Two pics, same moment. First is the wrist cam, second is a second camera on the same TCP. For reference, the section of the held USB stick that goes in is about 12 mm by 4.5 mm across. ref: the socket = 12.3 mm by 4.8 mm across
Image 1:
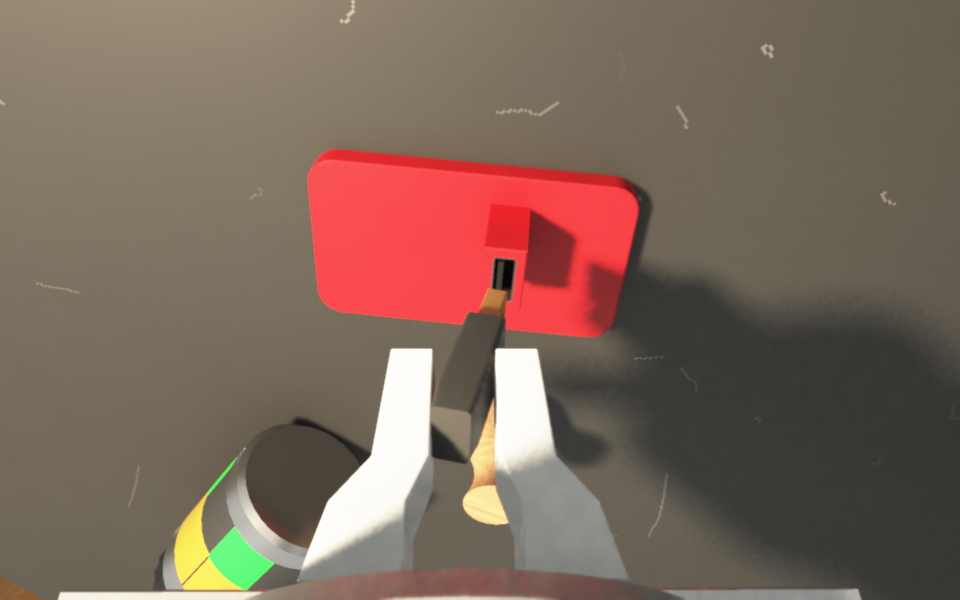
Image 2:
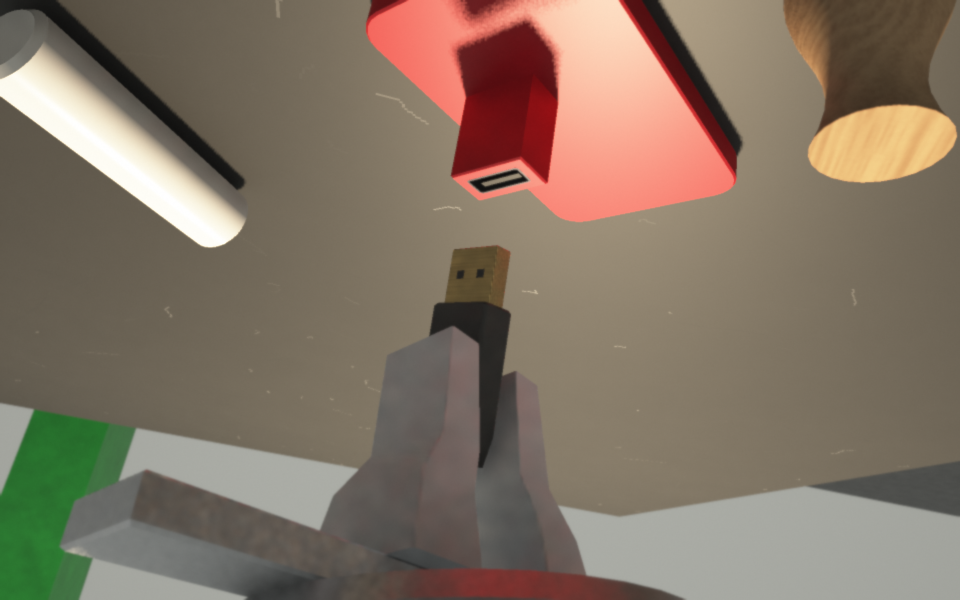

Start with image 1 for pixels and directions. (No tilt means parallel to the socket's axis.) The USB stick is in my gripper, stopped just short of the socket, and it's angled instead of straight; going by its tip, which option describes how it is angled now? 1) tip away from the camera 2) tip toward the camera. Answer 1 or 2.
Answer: 1
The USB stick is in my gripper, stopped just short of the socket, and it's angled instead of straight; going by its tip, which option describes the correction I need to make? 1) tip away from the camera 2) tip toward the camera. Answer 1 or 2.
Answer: 2
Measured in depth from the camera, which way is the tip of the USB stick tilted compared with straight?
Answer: Away from the camera
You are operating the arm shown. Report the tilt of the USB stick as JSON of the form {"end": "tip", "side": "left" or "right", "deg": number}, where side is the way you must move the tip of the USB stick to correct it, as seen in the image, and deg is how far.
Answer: {"end": "tip", "side": "left", "deg": 7.7}
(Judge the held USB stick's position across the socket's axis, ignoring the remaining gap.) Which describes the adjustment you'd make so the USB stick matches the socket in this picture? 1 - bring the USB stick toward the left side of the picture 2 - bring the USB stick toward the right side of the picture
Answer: 2
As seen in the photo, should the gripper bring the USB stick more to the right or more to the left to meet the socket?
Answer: It should bring it more to the right.
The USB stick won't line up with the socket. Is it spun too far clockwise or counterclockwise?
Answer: It's spun 1.9° too far counterclockwise.
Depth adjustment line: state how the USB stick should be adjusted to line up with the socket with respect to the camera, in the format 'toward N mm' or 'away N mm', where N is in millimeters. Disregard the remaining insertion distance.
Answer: away 2 mm
